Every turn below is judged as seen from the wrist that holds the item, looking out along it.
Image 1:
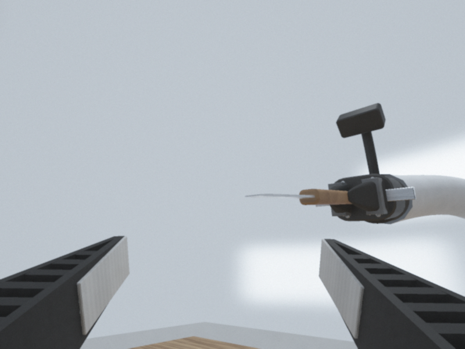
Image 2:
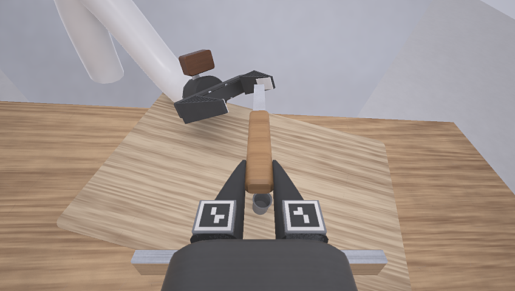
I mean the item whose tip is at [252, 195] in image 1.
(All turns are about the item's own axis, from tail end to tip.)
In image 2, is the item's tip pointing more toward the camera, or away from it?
away
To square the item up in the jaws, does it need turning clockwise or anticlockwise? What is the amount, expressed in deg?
1 deg clockwise
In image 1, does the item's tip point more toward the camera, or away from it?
toward
